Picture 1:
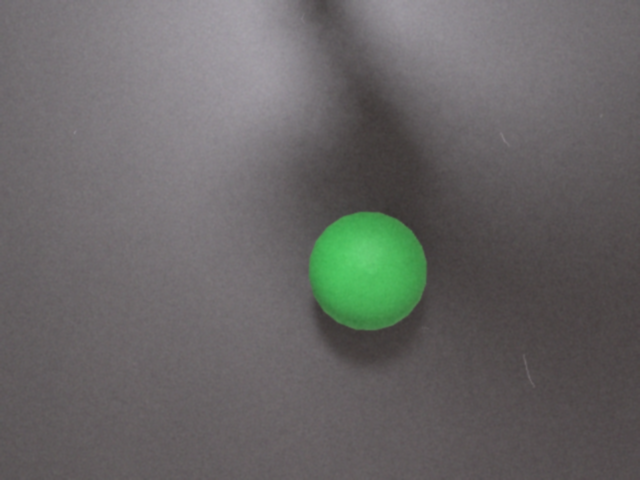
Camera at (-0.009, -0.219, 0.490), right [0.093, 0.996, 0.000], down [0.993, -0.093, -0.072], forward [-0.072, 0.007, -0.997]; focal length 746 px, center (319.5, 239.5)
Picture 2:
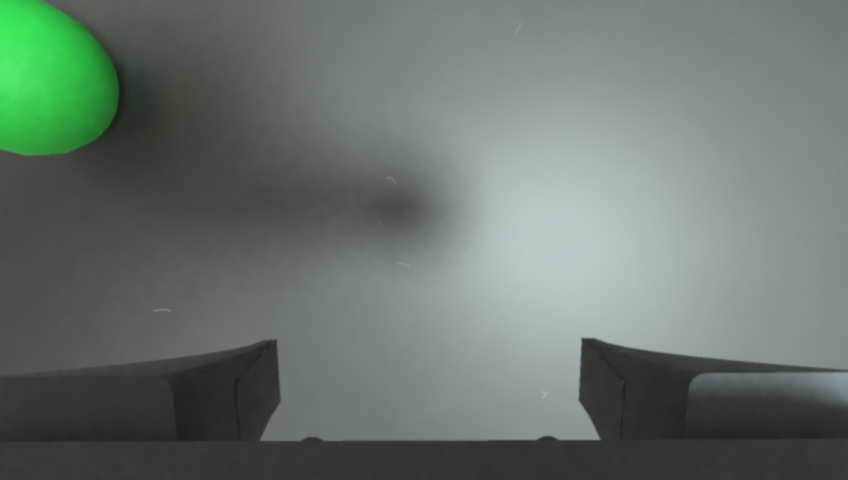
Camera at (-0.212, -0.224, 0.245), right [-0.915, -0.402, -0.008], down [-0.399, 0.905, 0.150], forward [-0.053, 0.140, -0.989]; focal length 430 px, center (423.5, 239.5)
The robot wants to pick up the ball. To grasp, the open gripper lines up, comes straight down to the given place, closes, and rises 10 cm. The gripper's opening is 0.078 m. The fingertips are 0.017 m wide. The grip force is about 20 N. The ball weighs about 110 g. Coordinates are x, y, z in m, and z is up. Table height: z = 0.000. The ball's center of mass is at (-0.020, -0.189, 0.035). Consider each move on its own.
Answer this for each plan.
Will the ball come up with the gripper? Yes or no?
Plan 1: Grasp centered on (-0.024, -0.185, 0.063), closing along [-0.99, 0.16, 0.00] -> No
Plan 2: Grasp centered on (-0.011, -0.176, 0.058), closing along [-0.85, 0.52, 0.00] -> No
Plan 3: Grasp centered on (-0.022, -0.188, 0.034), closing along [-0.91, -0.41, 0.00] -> Yes
